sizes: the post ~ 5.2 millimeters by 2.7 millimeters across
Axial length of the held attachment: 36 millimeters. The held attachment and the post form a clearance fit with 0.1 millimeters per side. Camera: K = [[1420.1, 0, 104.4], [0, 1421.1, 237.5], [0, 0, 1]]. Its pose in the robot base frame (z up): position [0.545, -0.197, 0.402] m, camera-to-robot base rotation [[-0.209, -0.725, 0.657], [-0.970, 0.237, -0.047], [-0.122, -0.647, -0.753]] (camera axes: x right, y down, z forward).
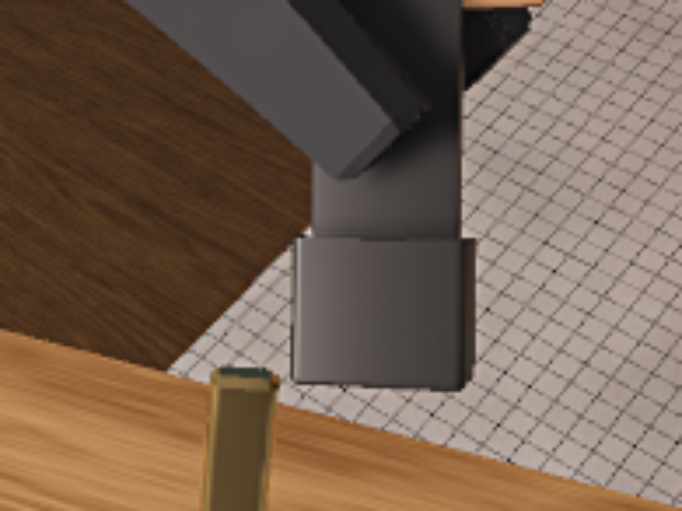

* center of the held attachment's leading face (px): (384,381)
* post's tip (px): (245,372)
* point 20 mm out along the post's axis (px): (268,122)
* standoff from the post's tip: 2.7 mm
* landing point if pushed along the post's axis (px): (379,413)
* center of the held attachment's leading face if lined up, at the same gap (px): (248,340)

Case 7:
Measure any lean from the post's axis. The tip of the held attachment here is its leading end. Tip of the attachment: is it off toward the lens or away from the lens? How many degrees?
Toward the lens, 25°

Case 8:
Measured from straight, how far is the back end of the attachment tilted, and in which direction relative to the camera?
25°, away from the camera

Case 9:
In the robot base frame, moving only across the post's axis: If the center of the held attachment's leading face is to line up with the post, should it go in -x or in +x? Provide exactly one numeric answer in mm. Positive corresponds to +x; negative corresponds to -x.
6.6

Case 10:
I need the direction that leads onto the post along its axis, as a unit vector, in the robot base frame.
[-0.35, 0.23, -0.91]

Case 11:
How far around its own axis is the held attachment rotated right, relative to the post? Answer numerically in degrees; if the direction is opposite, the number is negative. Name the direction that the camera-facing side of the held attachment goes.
-15

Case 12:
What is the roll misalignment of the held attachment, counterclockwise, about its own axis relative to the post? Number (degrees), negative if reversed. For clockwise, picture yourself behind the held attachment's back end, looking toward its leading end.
-15

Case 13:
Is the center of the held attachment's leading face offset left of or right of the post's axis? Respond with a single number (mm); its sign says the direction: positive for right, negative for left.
9.9

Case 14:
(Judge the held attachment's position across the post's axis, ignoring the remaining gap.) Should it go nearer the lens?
No

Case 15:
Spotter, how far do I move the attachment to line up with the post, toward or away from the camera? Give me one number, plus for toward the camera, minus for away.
-3.2 mm

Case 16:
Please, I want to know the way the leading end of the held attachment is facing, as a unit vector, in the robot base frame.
[-0.71, 0.25, -0.66]

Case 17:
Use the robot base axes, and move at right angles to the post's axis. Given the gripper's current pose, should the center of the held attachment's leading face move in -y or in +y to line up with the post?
+y

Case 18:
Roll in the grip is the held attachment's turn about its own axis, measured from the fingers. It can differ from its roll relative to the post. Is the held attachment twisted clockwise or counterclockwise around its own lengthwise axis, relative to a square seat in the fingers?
counterclockwise

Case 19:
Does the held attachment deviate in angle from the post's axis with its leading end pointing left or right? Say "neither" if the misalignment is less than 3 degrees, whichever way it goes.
right

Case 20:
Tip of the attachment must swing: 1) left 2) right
1
